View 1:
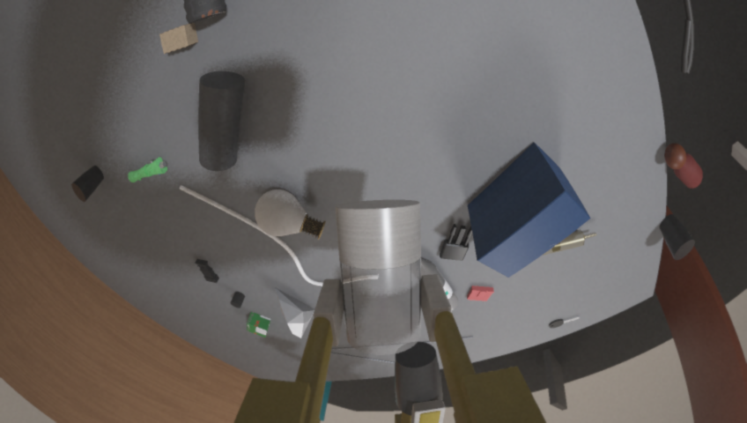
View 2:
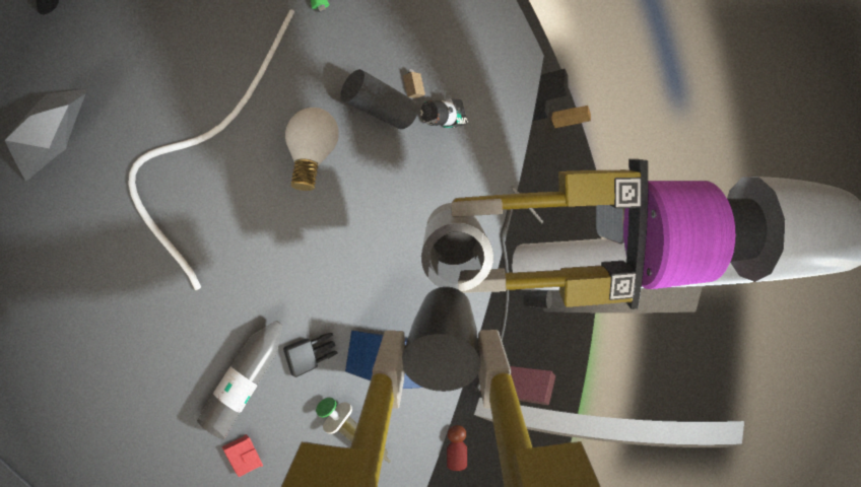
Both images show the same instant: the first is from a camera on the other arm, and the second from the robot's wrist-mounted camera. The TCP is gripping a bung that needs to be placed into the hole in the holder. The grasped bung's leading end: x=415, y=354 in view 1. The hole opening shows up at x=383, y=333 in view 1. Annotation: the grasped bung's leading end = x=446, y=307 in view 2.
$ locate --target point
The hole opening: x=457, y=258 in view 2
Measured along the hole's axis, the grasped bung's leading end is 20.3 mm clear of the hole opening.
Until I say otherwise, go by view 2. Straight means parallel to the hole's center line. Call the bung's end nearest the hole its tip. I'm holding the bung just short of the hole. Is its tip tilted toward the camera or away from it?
Toward the camera.
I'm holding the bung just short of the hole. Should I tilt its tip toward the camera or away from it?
Away from the camera.
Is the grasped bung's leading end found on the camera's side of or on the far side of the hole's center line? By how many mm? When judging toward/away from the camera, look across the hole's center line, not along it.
far side, 17.8 mm
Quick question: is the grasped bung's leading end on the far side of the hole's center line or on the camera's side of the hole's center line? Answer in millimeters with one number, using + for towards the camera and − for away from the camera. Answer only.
-17.8
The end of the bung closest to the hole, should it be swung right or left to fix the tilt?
It should be swung left.
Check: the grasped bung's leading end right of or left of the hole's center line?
left
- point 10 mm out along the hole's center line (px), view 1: x=384, y=349
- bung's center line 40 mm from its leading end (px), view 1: x=419, y=397
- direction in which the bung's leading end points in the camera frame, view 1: [-0.14, -0.97, -0.20]
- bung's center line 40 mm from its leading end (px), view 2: x=440, y=363
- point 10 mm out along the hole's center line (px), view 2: x=458, y=264
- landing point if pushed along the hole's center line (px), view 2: x=445, y=290
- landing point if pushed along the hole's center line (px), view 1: x=416, y=324
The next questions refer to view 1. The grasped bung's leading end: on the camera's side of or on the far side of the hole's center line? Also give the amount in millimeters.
far side, 8.9 mm
